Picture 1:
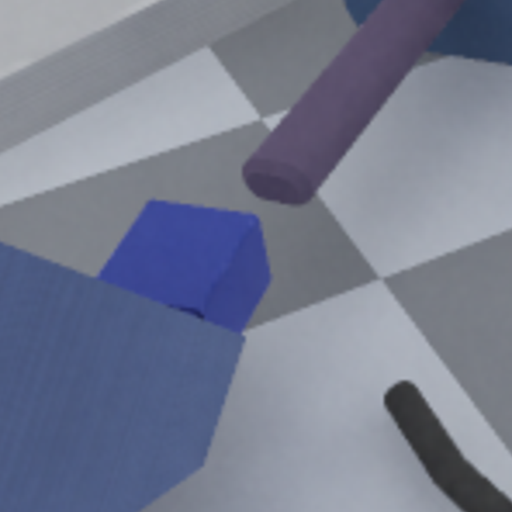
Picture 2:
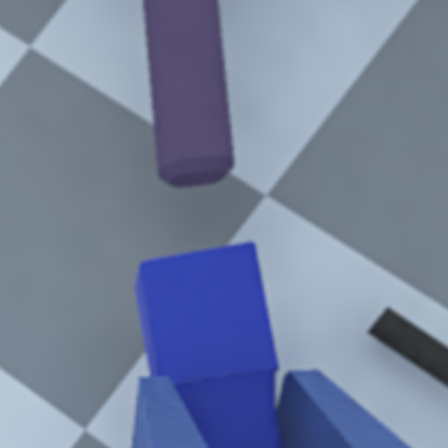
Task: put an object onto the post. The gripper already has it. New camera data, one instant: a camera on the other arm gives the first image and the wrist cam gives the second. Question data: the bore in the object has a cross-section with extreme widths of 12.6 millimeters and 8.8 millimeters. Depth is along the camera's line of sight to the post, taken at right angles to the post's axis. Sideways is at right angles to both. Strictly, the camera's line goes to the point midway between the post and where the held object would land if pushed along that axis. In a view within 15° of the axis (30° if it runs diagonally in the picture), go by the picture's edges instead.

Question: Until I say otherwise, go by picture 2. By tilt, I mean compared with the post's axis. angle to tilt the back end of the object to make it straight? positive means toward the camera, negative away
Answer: +4°
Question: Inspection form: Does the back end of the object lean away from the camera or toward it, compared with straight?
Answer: The back end leans 4° away from the camera.
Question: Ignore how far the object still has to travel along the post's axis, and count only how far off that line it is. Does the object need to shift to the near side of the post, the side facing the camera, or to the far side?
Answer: far
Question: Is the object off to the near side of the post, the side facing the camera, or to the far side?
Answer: near
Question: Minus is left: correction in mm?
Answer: 1.9 mm
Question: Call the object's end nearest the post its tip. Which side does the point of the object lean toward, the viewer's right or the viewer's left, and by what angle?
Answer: The viewer's left, 5°
